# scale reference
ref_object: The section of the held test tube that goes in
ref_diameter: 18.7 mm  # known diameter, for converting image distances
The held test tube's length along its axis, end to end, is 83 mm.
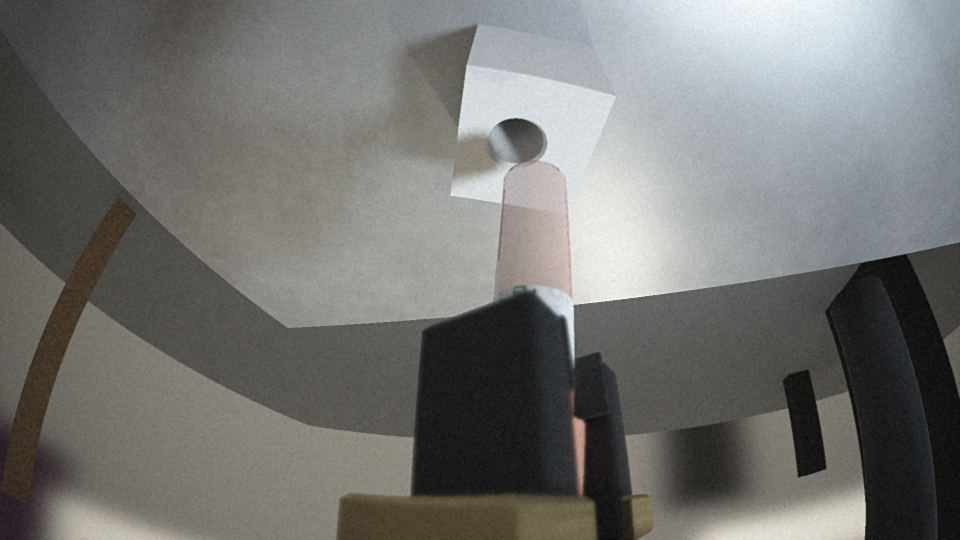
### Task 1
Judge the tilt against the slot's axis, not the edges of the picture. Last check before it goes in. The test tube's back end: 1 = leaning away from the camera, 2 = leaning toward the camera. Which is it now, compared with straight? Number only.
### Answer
1
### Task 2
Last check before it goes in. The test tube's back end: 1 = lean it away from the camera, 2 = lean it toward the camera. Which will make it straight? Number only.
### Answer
2
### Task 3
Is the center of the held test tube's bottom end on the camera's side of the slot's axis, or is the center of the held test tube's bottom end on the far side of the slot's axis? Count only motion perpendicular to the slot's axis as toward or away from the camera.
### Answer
camera's side
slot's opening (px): (515, 143)
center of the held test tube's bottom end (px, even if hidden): (534, 182)
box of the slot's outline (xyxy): [487, 120, 543, 165]
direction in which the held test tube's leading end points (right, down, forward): [0.10, -0.84, 0.54]
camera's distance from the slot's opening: 12.9 cm
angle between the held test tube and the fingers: 7.7°
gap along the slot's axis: 21.2 mm
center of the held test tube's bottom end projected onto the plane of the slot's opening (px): (532, 141)
